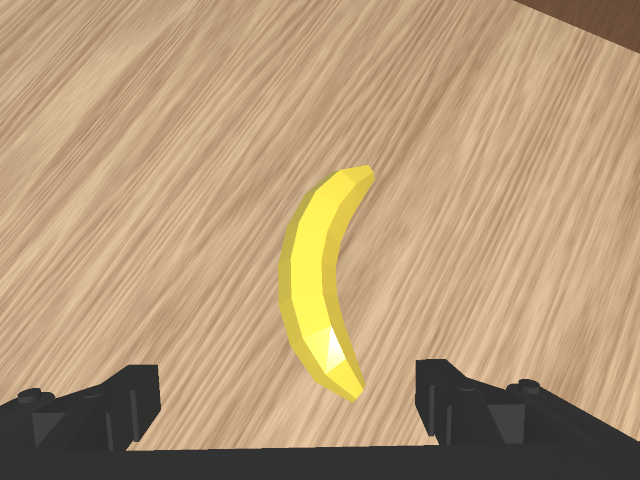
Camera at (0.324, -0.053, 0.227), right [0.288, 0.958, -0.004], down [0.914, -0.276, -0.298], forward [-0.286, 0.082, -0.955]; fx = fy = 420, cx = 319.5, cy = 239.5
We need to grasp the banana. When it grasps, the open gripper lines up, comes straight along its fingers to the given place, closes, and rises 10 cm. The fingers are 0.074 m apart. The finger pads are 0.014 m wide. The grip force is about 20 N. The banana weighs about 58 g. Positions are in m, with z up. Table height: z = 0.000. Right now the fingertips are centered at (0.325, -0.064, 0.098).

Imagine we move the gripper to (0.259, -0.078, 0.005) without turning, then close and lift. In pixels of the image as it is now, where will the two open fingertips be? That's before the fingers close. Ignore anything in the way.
(174, 265) and (310, 263)

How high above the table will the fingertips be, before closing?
0.005 m

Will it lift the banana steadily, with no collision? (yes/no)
no

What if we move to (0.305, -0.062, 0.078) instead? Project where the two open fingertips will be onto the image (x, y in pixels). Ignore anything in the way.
(174, 325) and (386, 321)

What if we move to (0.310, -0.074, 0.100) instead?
(111, 345) and (363, 340)

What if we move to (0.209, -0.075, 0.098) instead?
(71, 76) and (273, 72)

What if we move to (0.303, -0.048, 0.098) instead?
(195, 297) and (435, 293)

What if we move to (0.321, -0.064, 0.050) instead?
(201, 371) and (385, 367)

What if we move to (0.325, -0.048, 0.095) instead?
(215, 370) and (462, 366)

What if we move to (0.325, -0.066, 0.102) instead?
(147, 389) and (411, 385)

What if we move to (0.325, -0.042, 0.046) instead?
(258, 366) and (437, 363)
